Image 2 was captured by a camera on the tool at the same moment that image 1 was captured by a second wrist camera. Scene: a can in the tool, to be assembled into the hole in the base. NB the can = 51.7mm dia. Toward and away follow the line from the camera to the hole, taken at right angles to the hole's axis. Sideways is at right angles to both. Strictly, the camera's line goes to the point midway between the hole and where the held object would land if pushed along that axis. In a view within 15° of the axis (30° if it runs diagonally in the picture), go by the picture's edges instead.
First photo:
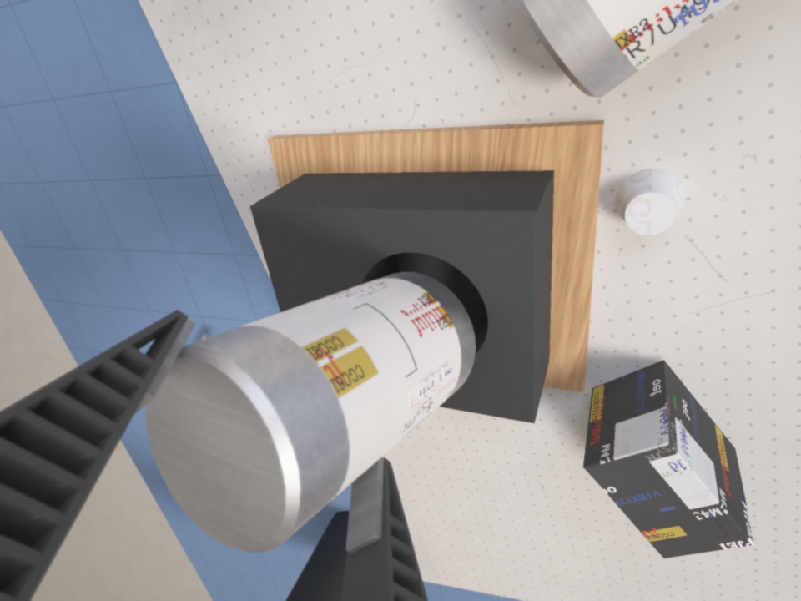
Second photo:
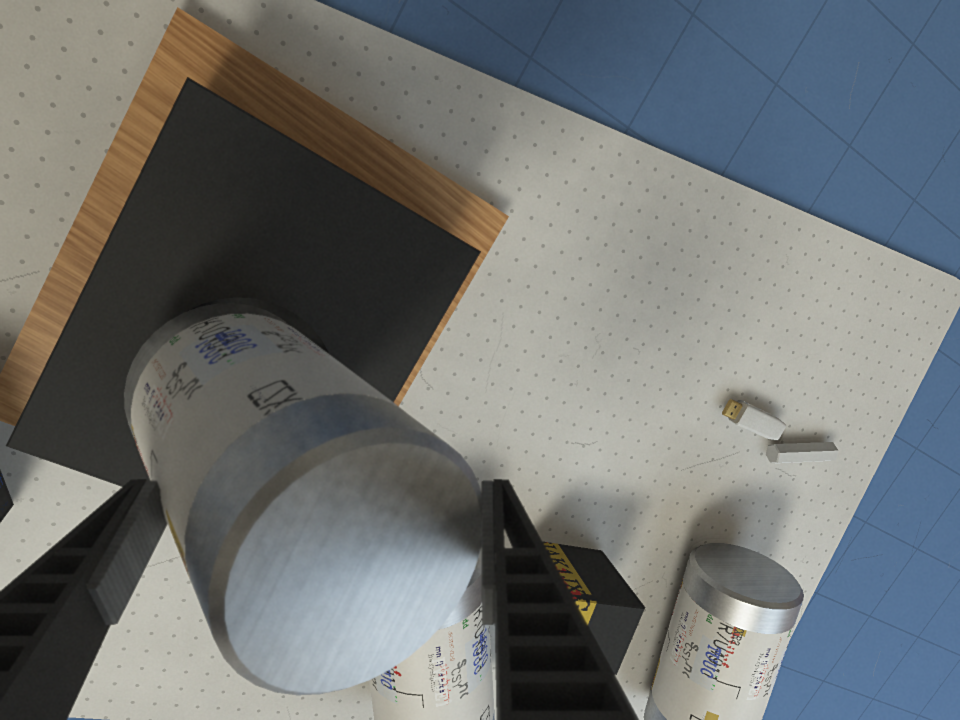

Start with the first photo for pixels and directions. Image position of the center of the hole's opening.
[421, 313]

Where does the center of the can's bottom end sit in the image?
[415, 336]

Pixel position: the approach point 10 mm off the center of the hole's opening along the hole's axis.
[412, 327]

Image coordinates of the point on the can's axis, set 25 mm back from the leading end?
[380, 356]

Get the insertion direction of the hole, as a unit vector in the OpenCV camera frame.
[0.37, -0.50, 0.78]

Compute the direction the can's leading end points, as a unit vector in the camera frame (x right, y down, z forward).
[0.52, -0.23, 0.83]

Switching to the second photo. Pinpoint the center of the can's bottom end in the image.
[224, 389]

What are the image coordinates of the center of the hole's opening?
[243, 385]

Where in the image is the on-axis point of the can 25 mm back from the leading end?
[249, 421]

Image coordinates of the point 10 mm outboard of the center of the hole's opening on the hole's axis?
[241, 397]

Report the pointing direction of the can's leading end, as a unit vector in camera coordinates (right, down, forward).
[-0.55, -0.29, 0.78]

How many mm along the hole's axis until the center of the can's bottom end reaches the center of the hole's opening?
8.7 mm

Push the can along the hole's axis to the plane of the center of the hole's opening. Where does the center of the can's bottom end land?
[226, 379]

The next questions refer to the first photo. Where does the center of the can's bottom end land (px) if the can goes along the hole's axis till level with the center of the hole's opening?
[423, 324]

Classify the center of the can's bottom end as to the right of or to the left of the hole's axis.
Right

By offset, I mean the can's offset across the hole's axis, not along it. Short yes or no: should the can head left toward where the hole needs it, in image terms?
Yes

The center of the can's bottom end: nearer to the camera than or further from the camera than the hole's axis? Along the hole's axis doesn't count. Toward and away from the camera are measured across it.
Further

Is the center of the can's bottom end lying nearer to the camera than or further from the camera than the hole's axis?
Further

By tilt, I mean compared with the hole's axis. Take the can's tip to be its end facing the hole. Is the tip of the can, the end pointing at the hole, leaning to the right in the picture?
Yes

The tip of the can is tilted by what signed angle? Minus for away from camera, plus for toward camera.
-10°

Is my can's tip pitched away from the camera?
Yes.
